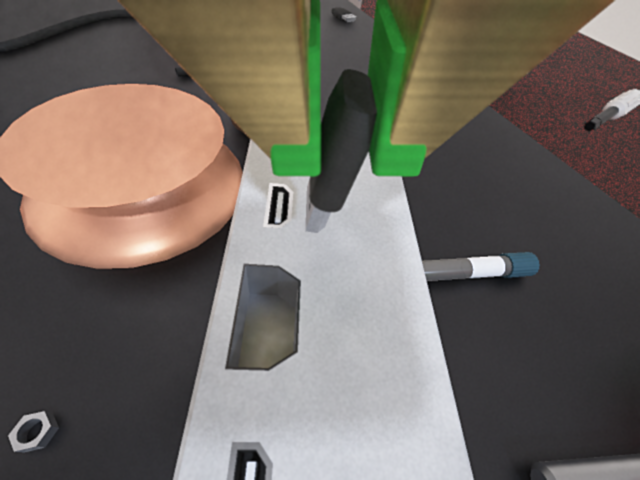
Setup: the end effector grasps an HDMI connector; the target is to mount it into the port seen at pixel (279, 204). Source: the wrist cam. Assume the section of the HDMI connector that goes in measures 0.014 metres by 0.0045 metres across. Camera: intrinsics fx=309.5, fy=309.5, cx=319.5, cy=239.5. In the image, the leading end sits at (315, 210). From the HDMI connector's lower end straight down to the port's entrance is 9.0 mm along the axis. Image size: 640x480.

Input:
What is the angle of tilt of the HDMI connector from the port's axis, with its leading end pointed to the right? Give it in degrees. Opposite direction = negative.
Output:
-8
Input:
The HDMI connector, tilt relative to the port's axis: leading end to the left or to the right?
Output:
left
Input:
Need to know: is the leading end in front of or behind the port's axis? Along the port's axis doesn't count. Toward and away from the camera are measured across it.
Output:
in front
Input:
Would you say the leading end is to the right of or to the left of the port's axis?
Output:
right
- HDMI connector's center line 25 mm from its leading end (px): (350, 115)
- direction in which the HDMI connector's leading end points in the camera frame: [-0.25, 0.58, 0.77]
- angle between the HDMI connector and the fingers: 15°
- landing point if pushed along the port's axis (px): (311, 233)
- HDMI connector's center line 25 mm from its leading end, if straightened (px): (330, 111)
